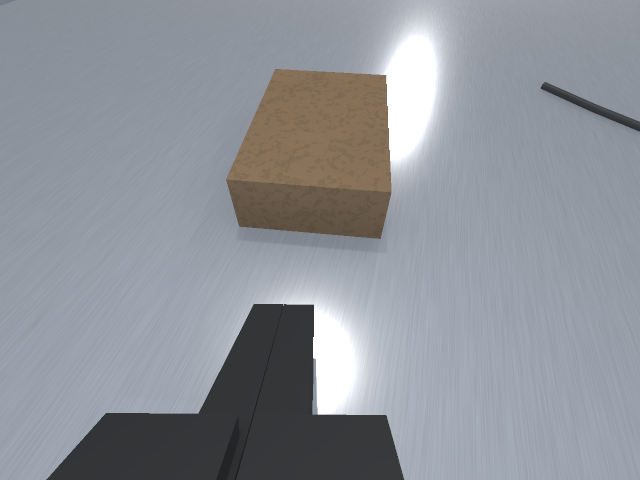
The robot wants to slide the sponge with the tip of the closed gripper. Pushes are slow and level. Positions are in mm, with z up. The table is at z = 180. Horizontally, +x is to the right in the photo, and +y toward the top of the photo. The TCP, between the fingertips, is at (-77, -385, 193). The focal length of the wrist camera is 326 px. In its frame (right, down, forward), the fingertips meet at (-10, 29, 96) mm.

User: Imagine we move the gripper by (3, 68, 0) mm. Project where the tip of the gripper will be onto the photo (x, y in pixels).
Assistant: (301, 185)

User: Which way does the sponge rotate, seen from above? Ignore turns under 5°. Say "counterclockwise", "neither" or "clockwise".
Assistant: neither
